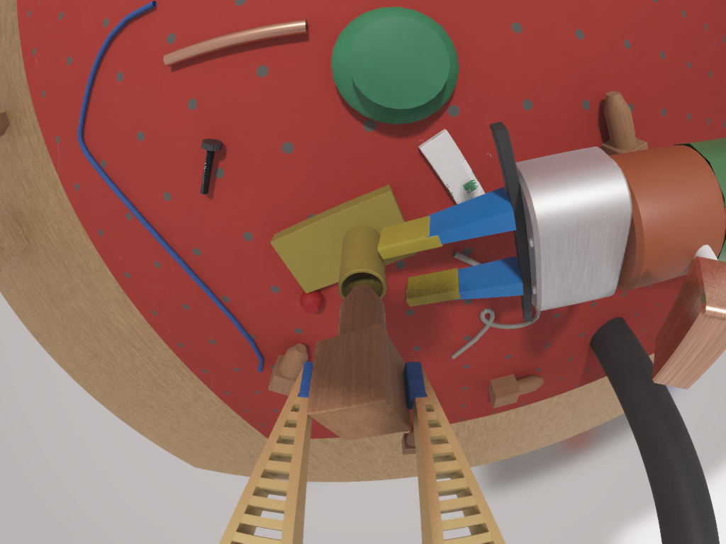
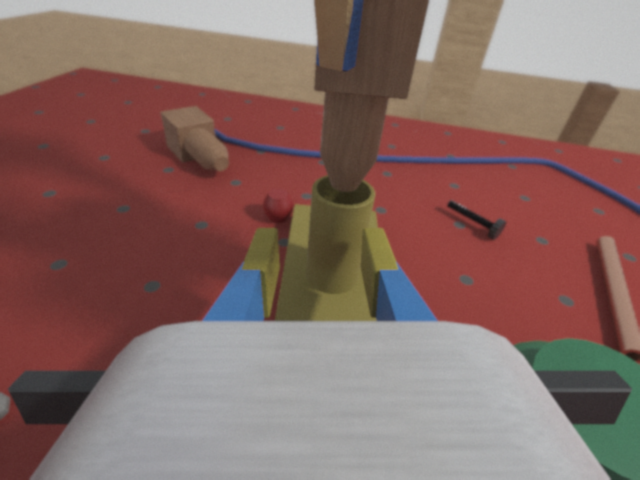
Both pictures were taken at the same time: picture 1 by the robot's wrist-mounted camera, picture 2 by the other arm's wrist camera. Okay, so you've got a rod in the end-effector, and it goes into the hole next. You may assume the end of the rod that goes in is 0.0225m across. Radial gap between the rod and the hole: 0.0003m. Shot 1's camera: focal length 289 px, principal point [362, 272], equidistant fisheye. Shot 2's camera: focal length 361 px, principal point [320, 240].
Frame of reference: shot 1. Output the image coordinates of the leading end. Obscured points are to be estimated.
[362, 292]

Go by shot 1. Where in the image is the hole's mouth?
[362, 289]

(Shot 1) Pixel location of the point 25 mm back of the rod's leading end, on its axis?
[362, 325]

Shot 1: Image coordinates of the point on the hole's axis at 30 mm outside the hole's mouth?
[362, 330]

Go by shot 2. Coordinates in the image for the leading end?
[344, 184]

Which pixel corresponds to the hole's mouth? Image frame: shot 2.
[343, 189]

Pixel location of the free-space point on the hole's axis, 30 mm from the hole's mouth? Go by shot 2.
[353, 119]

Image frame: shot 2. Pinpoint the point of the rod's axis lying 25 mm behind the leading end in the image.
[352, 126]

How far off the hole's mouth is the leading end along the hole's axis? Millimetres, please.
2.4 mm

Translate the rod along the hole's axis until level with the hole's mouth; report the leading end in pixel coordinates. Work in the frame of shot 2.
[343, 189]

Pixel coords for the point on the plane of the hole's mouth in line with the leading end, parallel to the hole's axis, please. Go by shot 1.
[362, 289]

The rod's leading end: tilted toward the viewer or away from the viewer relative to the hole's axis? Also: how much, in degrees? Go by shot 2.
0°
